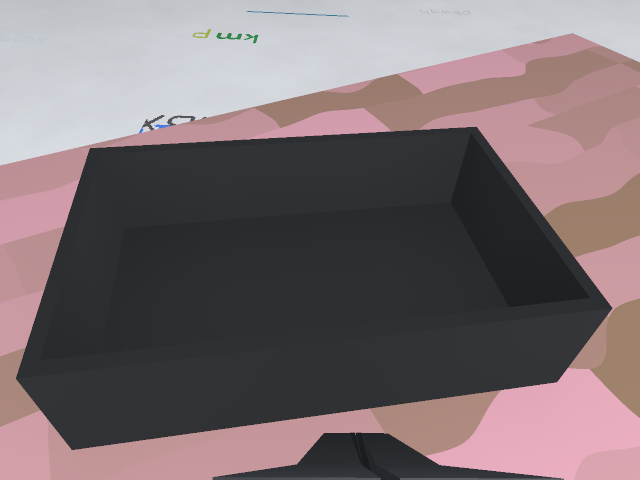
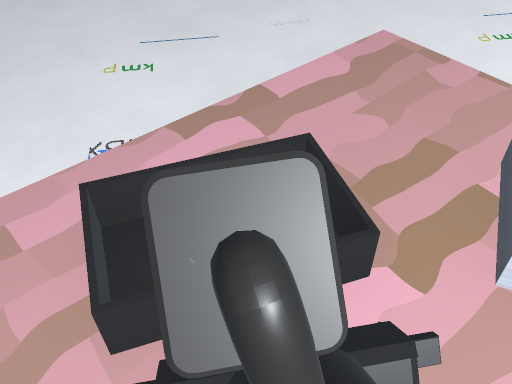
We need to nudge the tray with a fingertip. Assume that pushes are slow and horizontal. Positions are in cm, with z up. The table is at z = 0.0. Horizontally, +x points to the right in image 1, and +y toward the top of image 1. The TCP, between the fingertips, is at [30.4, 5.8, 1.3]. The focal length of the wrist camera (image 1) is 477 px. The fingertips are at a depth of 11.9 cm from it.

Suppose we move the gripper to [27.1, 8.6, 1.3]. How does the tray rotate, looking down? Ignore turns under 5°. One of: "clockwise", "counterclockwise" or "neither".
clockwise

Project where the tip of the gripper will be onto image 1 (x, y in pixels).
[234, 361]

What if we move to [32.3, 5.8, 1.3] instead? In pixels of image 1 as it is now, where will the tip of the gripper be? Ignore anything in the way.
[428, 464]

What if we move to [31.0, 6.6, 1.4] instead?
[374, 429]
